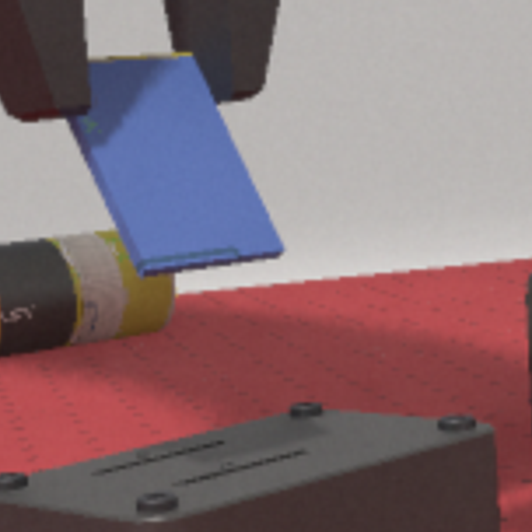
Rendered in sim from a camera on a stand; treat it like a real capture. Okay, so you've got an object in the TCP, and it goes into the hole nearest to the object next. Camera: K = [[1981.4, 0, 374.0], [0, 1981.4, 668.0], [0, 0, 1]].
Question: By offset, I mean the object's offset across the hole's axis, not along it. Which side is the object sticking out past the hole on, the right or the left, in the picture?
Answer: left

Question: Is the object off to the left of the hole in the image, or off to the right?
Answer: It's off to the left.

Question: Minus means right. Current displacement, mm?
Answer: 1.3 mm

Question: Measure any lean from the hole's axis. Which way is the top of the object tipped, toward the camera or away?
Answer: away

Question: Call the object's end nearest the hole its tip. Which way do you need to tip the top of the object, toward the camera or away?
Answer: toward

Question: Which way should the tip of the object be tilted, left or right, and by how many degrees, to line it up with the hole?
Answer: Left, 19.0 degrees
